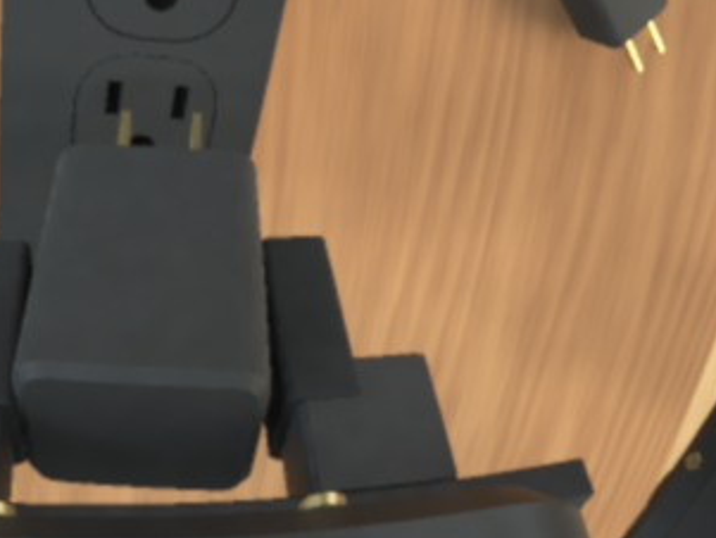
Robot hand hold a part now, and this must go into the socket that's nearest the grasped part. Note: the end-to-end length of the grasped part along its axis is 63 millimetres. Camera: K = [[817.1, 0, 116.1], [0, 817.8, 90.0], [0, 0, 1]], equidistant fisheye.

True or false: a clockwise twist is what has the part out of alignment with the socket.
False

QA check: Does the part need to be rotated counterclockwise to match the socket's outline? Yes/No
No

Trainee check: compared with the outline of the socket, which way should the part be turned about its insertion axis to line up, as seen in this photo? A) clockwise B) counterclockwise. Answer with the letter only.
A

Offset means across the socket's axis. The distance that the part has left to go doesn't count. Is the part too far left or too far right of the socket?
right

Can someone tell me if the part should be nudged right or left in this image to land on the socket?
It should be nudged left.

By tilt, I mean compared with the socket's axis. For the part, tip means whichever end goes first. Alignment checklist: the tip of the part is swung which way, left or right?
right

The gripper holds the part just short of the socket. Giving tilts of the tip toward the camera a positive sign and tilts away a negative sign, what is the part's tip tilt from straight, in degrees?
+2°

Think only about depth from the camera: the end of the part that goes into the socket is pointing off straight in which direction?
Toward the camera
